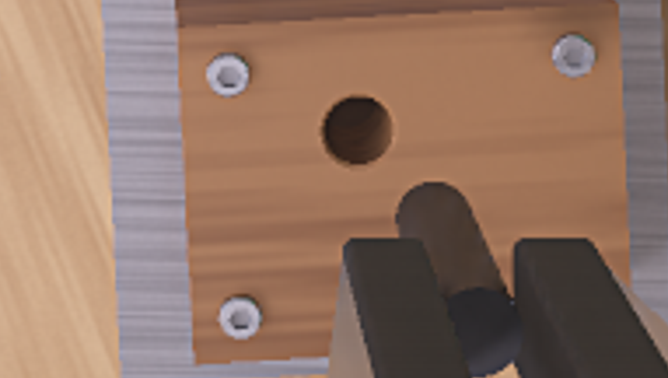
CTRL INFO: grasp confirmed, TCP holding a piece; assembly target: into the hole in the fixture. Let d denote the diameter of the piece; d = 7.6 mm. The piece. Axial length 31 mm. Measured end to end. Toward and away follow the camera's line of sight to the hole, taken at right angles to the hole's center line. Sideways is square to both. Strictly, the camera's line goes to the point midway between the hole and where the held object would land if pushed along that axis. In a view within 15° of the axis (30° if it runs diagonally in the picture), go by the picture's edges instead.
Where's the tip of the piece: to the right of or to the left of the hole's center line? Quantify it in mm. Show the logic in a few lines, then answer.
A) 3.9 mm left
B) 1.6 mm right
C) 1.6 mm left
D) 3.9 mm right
Tip at [434, 219], hole at [359, 131]
Gap along the axis ≈ 31.4 mm
Pushed straight in, it lands at [394, 128]
Its miss has a component of 34.5 px to the right
Scale that way ≈ 8.84 px/mm
Offset = 34.5 / 8.84 = 3.9 mm
Answer: D
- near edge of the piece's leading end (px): [419, 183]
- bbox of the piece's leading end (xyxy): [395, 181, 472, 257]
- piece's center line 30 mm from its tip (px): [475, 327]
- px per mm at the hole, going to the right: 8.8
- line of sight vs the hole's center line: 17 degrees
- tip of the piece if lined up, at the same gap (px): [392, 223]
